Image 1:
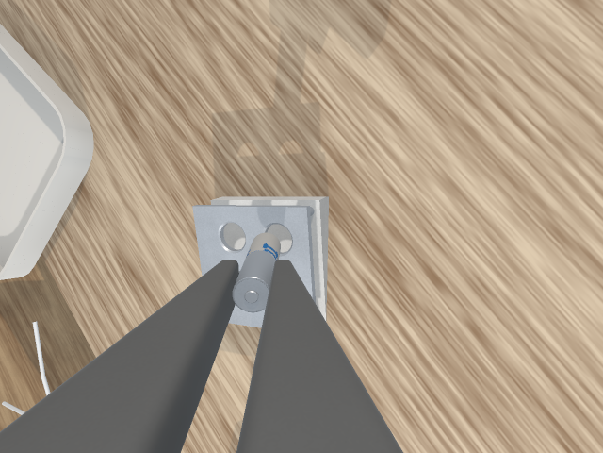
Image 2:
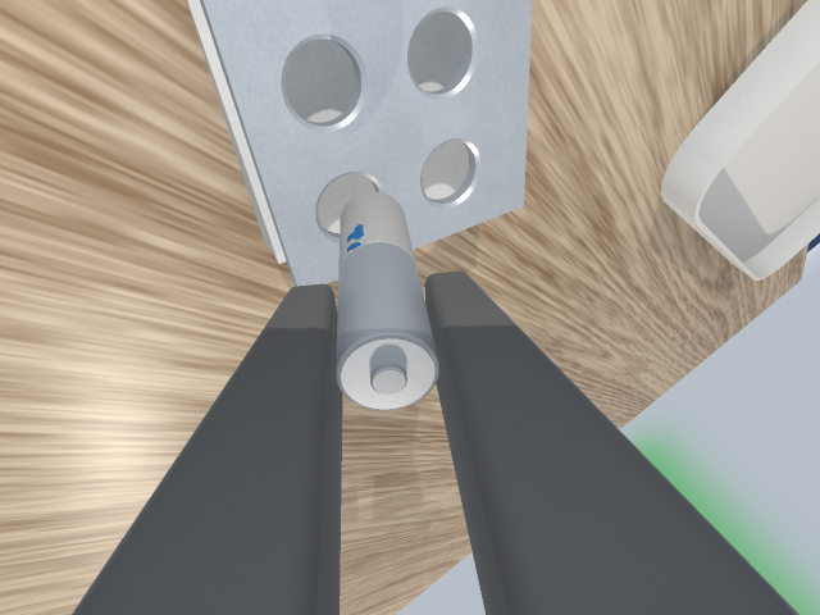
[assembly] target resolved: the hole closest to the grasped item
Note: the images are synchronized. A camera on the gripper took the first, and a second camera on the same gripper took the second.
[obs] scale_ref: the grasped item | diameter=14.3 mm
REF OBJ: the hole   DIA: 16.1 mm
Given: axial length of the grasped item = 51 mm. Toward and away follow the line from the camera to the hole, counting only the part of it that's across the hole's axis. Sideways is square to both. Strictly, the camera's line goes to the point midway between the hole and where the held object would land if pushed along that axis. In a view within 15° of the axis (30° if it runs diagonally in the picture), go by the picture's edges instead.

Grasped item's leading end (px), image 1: (266, 246)
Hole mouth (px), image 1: (276, 239)
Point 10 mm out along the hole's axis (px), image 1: (267, 245)
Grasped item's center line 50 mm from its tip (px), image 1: (251, 295)
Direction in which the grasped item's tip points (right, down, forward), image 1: [0.00, -0.30, 0.95]
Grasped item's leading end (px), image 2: (373, 221)
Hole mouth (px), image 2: (352, 209)
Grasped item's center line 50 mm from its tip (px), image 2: (388, 375)
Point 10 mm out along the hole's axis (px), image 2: (370, 226)
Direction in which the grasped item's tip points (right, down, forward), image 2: [-0.12, -0.57, 0.82]
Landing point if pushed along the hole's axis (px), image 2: (355, 205)
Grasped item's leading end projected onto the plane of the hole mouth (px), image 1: (275, 240)
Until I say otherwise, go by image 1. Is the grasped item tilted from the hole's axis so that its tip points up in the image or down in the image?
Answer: Up
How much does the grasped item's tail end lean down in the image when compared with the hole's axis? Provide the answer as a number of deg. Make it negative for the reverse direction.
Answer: 14
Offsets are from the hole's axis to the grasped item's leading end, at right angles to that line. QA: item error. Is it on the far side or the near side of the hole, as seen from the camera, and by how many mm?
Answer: Far side, 1.2 mm
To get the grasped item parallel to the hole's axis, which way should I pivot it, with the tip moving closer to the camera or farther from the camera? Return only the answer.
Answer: Closer
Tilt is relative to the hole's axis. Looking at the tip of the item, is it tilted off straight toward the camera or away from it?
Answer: Away
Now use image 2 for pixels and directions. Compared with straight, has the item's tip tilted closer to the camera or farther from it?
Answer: Farther from the camera.
